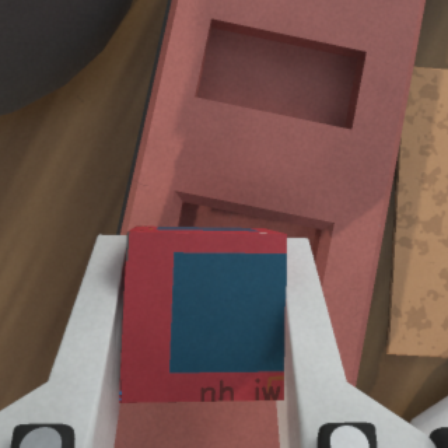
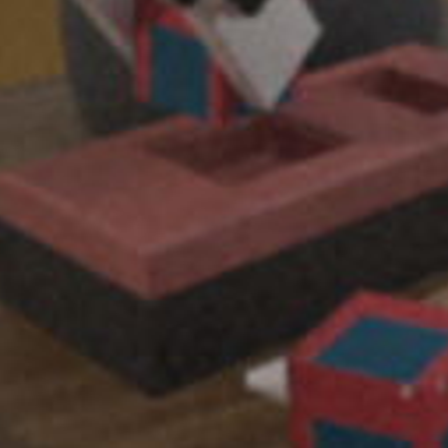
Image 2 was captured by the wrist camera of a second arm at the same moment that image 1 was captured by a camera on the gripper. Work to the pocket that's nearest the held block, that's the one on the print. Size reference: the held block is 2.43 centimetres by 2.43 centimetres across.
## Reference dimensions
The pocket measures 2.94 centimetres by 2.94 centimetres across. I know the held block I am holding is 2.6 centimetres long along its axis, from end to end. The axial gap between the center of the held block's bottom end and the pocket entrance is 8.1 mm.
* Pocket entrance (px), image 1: (238, 288)
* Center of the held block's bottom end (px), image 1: (198, 292)
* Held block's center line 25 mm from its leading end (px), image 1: (205, 314)
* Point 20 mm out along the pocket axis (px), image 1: (242, 310)
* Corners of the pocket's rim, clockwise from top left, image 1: (182, 202), (323, 230), (295, 375), (151, 348)
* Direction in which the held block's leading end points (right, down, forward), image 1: [-0.13, 0.14, 0.98]
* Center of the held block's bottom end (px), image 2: (217, 98)
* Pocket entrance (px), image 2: (246, 143)
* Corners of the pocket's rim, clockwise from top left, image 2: (145, 145), (258, 108), (347, 141), (231, 182)
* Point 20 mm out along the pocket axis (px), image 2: (239, 49)
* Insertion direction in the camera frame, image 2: [0.04, 0.96, 0.28]
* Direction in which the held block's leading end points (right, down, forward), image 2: [-0.05, 0.96, 0.28]
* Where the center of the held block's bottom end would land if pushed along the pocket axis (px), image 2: (220, 135)
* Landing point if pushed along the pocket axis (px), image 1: (199, 284)
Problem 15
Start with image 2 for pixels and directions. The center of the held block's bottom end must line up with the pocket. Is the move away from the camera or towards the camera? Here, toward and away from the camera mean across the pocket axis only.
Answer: Towards
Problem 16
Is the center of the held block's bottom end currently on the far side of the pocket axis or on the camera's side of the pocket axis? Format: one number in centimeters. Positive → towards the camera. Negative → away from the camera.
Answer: -0.59
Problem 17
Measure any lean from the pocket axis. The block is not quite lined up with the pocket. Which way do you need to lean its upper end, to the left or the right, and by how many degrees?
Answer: To the left, 5.1°
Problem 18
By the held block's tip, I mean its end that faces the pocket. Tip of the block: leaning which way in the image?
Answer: Left
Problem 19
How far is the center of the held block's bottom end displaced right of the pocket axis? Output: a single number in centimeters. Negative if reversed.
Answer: -0.51
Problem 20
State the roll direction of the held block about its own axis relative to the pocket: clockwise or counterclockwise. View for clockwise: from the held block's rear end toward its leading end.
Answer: Counterclockwise
